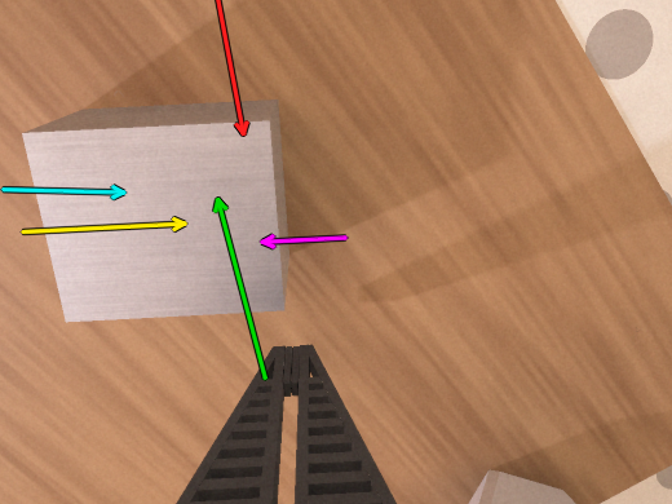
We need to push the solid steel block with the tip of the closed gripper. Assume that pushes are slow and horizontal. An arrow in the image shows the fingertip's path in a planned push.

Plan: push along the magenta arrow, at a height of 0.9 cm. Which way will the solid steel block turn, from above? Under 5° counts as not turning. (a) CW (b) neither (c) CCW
a

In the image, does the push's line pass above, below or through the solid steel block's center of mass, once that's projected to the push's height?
Below it

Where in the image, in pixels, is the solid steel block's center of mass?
[178, 204]

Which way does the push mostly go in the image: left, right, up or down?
left

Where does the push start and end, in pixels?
From [345, 237] to [262, 242]
